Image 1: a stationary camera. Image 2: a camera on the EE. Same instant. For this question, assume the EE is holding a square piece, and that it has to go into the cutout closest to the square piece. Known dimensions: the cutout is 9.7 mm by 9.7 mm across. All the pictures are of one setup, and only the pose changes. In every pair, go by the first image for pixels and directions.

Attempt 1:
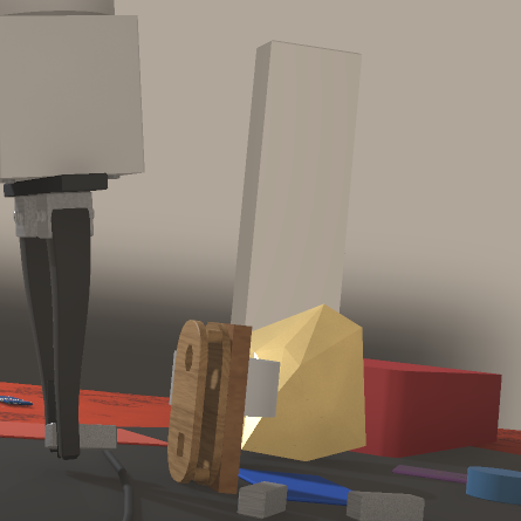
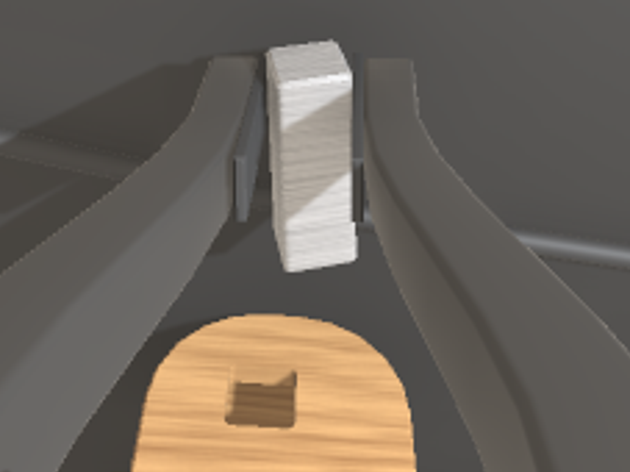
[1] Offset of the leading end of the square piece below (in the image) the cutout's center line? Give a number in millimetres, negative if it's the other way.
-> 0

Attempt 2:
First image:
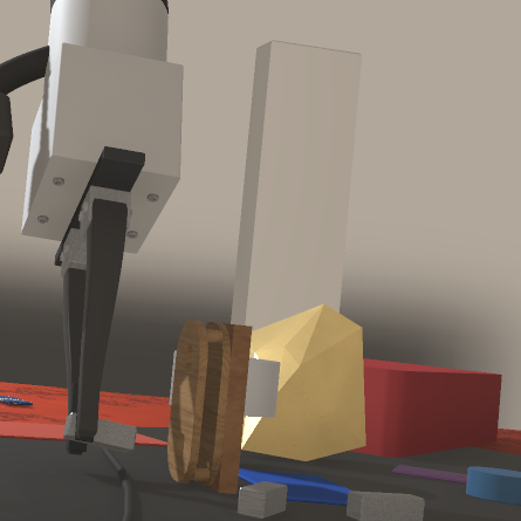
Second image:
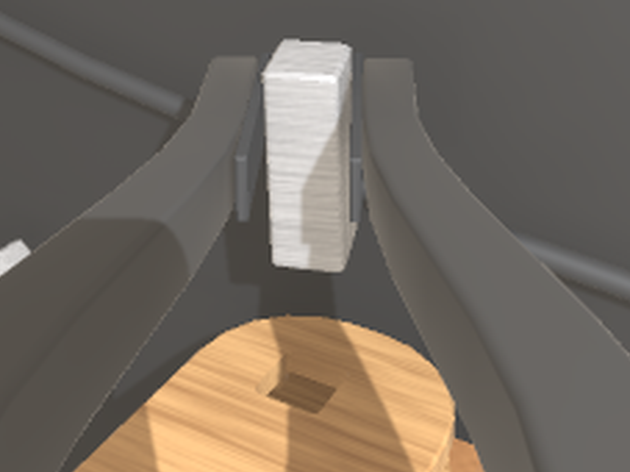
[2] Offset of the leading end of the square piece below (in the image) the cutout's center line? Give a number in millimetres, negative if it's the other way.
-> 0

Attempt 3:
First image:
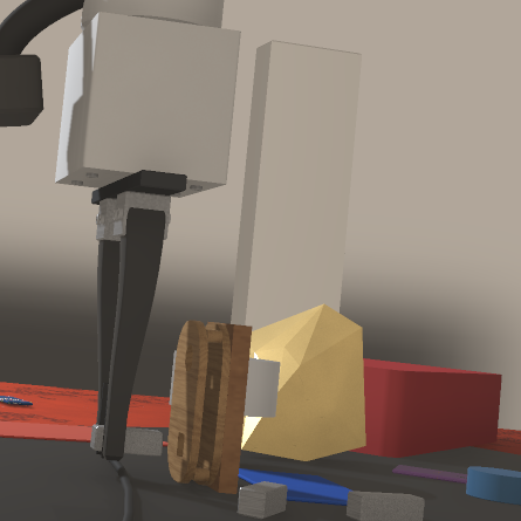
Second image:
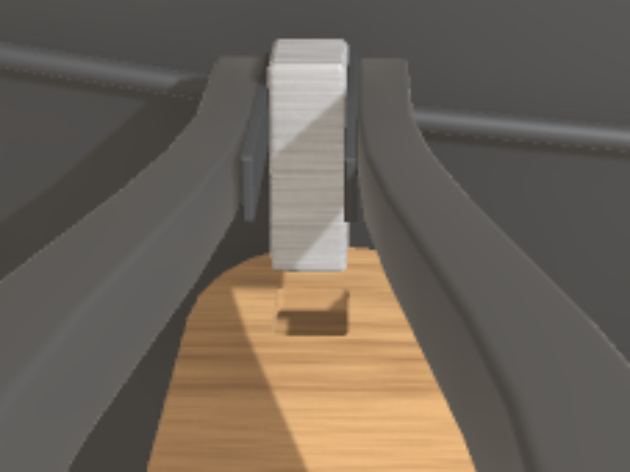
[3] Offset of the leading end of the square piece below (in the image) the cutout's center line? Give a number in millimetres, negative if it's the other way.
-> 0

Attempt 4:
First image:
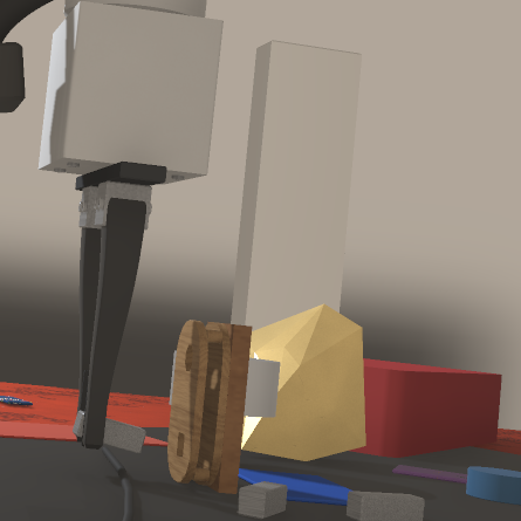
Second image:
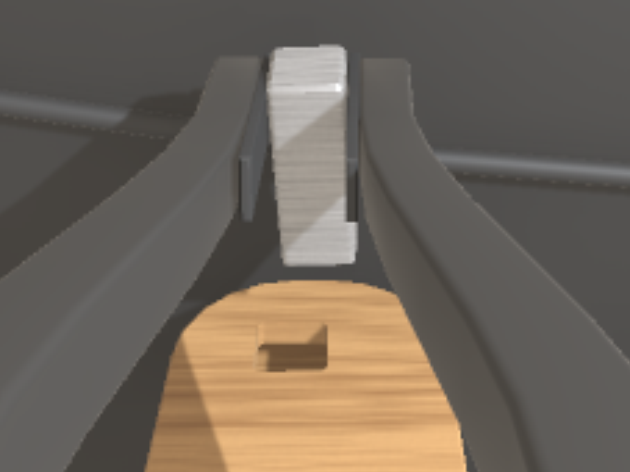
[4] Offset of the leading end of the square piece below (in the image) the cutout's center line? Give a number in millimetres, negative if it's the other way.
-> 0

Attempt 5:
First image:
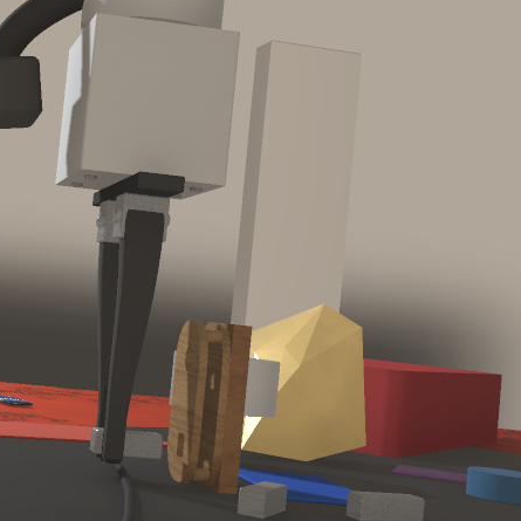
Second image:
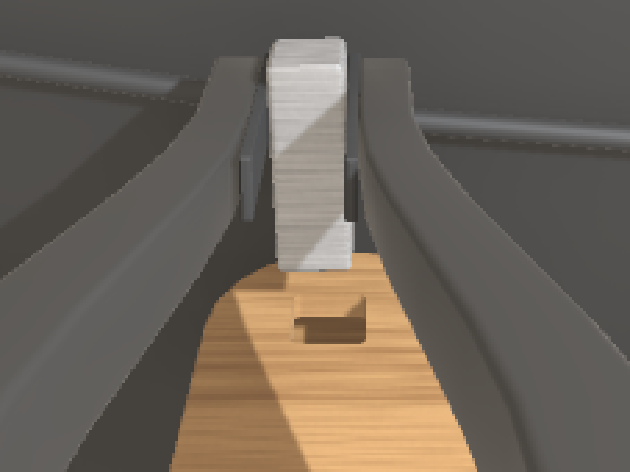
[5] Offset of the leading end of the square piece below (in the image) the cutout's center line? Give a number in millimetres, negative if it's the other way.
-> +1

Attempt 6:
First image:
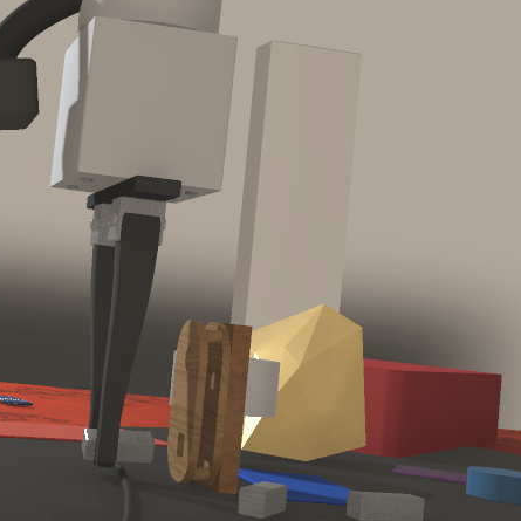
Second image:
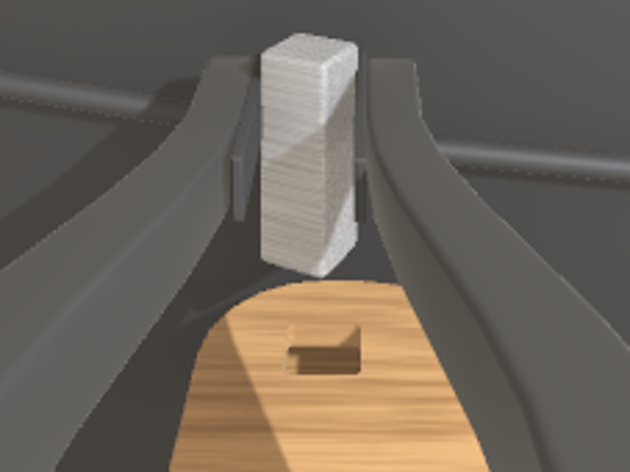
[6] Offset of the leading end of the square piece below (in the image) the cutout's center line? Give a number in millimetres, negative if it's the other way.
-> +2
